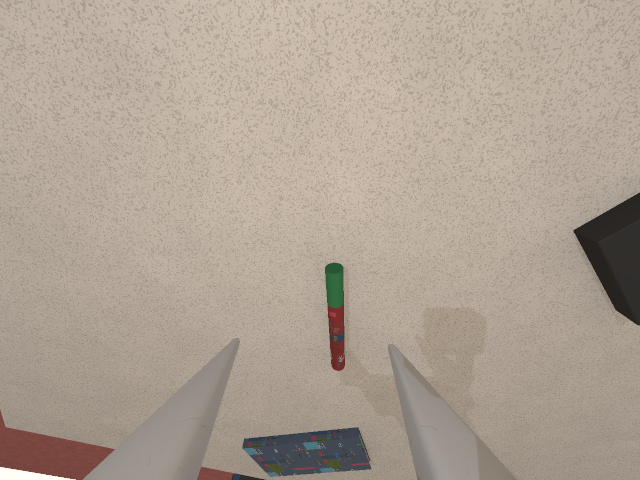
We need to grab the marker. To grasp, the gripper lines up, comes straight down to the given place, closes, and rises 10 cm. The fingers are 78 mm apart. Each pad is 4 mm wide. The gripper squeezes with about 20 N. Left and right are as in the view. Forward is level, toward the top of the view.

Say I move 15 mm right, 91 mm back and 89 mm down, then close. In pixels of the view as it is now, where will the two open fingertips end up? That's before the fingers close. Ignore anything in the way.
(294, 323) and (369, 326)

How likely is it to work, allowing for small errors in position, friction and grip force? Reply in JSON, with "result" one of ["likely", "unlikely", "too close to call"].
{"result": "likely"}
